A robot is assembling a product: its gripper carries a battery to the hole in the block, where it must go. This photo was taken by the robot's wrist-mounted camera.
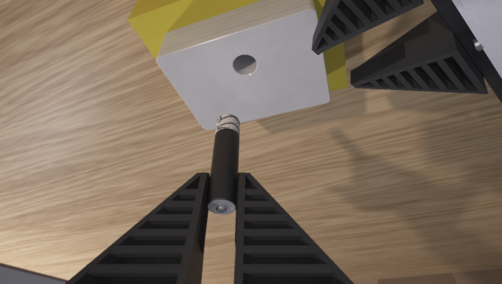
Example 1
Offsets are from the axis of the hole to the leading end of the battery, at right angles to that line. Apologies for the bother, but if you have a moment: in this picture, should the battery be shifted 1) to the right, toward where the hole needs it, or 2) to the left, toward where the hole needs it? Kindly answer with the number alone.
1

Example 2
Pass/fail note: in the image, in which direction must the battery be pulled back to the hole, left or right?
Right

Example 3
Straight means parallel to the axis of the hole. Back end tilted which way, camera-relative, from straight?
Toward the camera.

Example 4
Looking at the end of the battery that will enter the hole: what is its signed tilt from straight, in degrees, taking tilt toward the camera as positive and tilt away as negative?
-6°

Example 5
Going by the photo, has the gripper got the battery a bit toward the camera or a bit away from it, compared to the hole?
A bit away from the camera, 5.7 mm.

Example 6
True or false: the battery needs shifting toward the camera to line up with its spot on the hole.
True

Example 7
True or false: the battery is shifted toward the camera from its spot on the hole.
False
